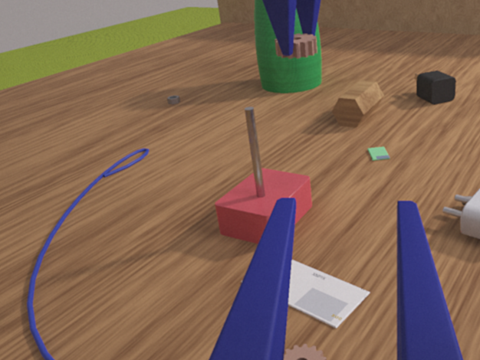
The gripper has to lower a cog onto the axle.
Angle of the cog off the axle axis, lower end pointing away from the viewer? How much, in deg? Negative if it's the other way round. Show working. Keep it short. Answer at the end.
If it were straight, the cog would be seen about 77° from end-on
It's seen about 75° from end-on
Its upper end leans 77 - 75 = 2° toward the viewer, so its lower end points away from the viewer
=> 2
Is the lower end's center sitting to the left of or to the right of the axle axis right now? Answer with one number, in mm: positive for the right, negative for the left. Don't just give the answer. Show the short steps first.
Lower end at (296,52), axle at (249,108)
Gap along the axis ≈ 36.0 mm
Pushed straight on, it lands at (302,113)
Its miss has a component of 52.1 px to the right
Scale that way ≈ 1.66 px/mm
Offset = 52.1 / 1.66 = 31.4 mm
=> 31.4
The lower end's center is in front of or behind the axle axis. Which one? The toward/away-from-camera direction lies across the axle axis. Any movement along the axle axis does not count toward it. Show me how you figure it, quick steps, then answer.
Lower end at (296,52), axle at (249,108)
Gap along the axis ≈ 36.0 mm
Pushed straight on, it lands at (302,113)
Its miss has a component of 10.3 px toward the viewer
Scale that way ≈ 0.56 px/mm
Offset = 10.3 / 0.56 = 18.4 mm
=> in front
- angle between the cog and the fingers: 2°
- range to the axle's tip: 32.1 cm
